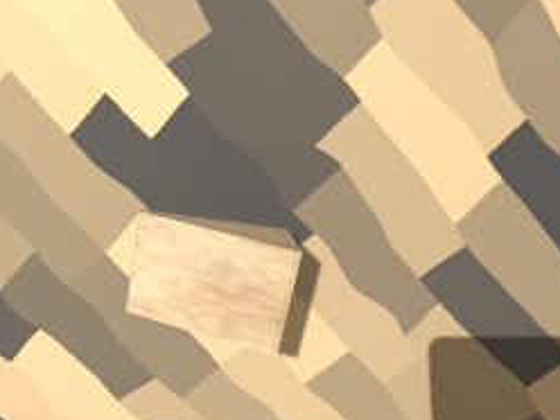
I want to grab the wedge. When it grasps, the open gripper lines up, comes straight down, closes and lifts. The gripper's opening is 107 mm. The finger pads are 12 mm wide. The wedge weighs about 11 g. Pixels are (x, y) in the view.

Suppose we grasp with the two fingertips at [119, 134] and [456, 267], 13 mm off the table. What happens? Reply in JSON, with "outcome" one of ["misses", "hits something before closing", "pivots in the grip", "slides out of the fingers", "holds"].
{"outcome": "misses"}
